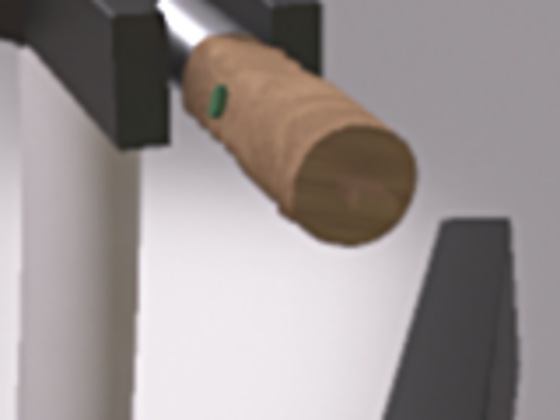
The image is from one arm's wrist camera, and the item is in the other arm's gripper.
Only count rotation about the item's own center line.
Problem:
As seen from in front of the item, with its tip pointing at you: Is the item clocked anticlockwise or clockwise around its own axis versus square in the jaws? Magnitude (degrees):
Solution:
Clockwise, 17 deg
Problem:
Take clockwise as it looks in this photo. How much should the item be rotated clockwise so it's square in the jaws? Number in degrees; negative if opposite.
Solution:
-17
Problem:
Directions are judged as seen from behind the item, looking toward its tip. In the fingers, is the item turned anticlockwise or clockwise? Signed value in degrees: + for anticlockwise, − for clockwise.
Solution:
17
